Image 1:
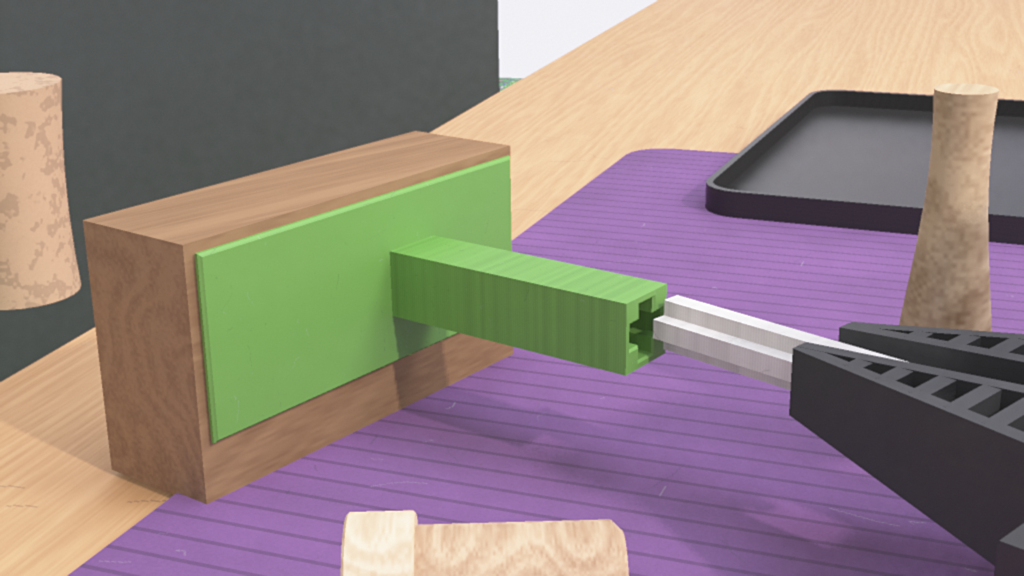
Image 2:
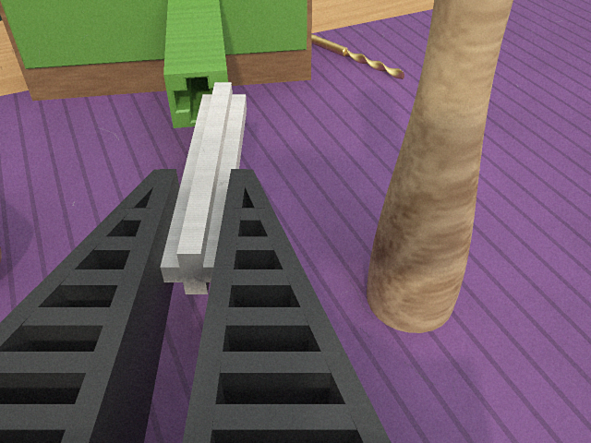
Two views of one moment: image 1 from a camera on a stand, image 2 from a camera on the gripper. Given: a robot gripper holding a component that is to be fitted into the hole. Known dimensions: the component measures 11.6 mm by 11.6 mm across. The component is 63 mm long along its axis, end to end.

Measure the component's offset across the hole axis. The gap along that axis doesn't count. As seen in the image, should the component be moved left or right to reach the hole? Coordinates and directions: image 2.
Left
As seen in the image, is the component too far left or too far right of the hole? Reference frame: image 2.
Too far right
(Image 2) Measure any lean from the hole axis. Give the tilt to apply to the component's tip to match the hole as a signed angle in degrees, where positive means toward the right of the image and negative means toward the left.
-9°
